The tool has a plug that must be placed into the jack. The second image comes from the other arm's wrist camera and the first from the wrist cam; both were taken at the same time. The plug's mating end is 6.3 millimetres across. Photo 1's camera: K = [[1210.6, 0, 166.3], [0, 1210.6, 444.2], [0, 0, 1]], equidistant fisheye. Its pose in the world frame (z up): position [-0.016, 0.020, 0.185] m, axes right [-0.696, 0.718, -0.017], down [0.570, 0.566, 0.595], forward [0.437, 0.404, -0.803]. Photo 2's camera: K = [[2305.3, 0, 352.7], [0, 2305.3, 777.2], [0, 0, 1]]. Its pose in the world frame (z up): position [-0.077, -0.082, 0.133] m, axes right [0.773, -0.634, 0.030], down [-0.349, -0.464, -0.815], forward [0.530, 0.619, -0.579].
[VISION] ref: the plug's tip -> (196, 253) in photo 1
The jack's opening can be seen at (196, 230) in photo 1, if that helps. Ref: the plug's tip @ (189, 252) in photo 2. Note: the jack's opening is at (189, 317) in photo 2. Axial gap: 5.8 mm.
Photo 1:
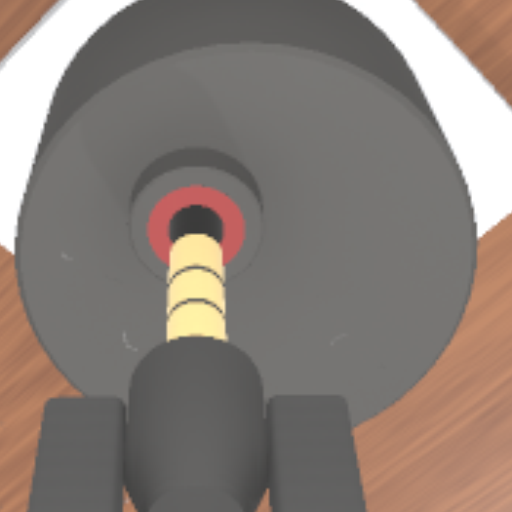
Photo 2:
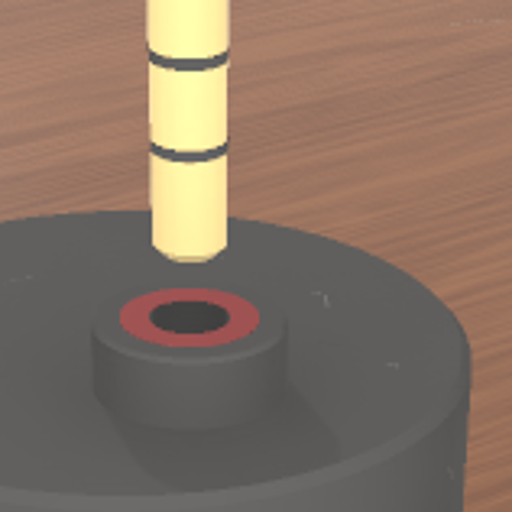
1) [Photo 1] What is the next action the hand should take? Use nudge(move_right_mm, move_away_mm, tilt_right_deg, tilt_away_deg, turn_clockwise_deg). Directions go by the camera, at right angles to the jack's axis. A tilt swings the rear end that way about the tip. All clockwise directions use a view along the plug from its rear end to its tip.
nudge(0.0, -0.3, 0, 0, 0)
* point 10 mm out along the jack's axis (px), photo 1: (196, 268)
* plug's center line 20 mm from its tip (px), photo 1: (196, 340)
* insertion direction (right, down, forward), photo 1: [0.02, -0.60, 0.80]
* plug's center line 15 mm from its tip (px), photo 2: (188, 76)
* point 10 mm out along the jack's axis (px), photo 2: (188, 205)
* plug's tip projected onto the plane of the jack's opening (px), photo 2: (190, 316)
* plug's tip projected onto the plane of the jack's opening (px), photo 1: (195, 232)

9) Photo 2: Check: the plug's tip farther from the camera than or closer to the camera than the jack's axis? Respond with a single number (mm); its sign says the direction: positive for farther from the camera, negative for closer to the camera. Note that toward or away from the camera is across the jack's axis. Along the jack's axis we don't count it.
0
